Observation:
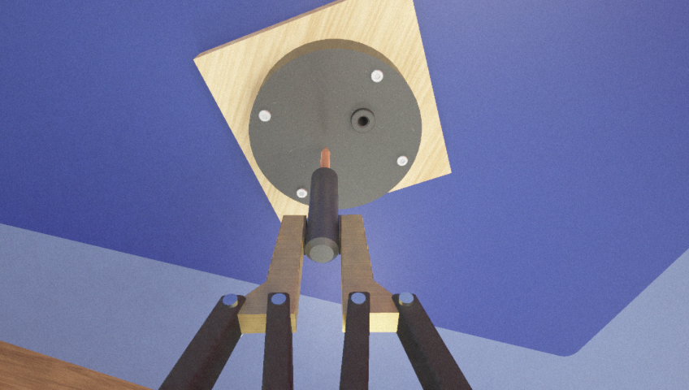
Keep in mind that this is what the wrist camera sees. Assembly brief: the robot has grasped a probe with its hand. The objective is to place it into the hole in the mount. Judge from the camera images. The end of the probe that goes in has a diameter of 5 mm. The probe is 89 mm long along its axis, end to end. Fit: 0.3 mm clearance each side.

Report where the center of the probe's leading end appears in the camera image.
(325, 147)
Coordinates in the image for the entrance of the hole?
(363, 121)
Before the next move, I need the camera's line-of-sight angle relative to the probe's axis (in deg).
27
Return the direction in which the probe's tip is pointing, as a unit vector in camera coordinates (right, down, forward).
[-0.02, -0.56, 0.83]
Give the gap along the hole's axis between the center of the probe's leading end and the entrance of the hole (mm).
1.3
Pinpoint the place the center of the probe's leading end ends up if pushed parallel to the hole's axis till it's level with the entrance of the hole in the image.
(325, 146)
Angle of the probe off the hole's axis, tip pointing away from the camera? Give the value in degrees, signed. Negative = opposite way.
-1
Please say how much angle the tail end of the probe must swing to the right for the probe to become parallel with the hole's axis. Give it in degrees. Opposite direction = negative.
2
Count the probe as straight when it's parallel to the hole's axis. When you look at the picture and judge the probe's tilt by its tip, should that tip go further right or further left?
The tip should go further left.
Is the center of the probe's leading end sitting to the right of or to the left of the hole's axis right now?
left
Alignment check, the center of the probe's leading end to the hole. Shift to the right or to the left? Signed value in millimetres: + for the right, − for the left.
22.7
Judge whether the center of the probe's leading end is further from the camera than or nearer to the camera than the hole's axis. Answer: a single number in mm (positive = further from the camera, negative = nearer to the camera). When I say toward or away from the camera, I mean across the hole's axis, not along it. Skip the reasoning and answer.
11.8
